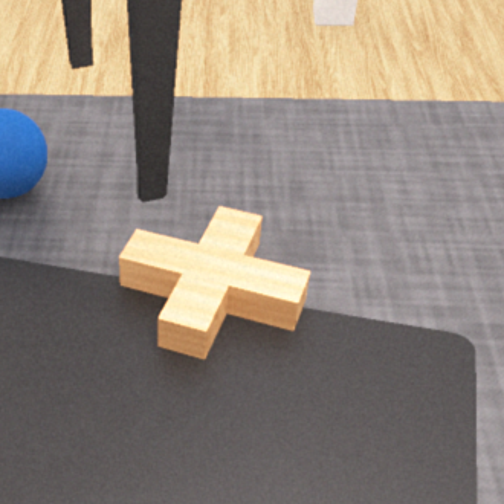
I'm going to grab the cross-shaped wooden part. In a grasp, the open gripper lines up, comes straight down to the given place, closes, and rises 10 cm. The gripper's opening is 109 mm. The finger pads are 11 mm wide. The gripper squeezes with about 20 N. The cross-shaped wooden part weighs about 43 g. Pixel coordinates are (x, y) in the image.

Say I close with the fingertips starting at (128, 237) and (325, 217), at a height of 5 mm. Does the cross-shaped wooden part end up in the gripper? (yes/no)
no
